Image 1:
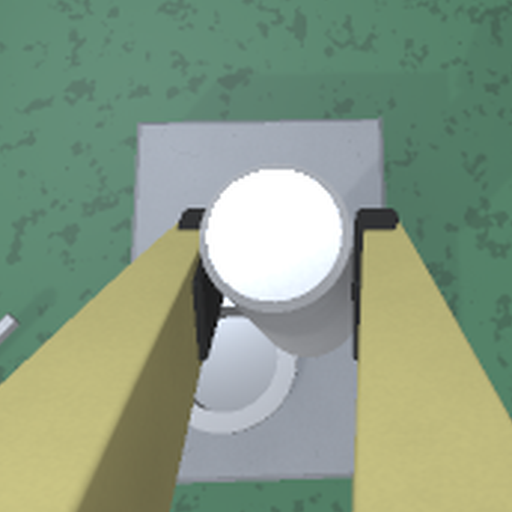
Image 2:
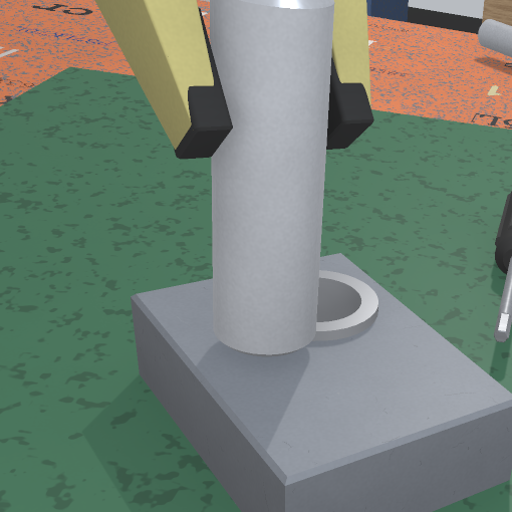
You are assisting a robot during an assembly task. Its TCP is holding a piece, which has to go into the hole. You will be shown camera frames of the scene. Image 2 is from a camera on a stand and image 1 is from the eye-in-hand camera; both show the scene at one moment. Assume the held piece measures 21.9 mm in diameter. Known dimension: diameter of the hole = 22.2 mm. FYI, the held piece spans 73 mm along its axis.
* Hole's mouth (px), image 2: (315, 298)
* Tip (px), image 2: (265, 334)
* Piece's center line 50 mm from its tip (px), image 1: (288, 263)
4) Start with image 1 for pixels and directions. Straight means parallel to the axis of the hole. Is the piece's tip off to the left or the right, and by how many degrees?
The right, 2°
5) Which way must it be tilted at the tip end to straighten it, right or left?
left
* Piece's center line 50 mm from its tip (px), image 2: (270, 110)
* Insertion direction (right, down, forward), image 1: [-0.04, 0.31, 0.95]
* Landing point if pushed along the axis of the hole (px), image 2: (265, 336)
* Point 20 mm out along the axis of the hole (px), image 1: (213, 349)
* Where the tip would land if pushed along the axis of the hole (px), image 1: (309, 306)
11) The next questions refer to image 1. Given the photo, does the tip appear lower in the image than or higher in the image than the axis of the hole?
Higher
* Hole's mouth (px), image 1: (225, 358)
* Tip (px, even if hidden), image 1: (309, 306)
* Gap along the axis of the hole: 1 mm
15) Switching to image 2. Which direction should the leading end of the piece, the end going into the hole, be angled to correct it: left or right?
right
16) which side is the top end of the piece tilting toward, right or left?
right
